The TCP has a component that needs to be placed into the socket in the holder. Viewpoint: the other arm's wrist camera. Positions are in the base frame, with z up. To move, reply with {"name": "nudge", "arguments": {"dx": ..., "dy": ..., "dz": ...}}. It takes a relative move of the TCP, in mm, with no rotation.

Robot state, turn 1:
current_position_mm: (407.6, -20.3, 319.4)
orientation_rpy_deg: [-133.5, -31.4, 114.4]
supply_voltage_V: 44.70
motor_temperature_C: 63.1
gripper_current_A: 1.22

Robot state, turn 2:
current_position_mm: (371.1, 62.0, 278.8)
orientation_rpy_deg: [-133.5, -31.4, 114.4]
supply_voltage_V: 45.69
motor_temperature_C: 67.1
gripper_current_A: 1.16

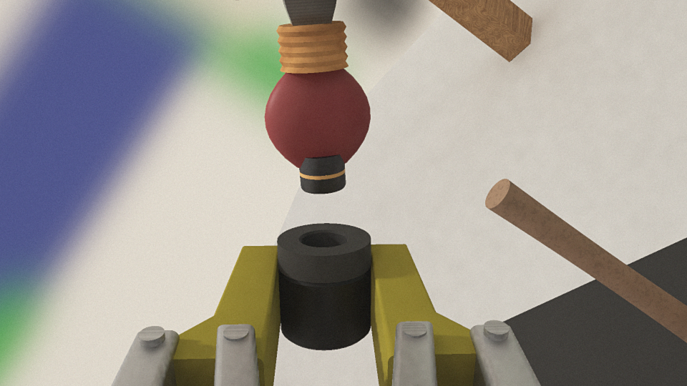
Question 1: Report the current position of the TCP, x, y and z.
(371.1, 62.0, 278.8)
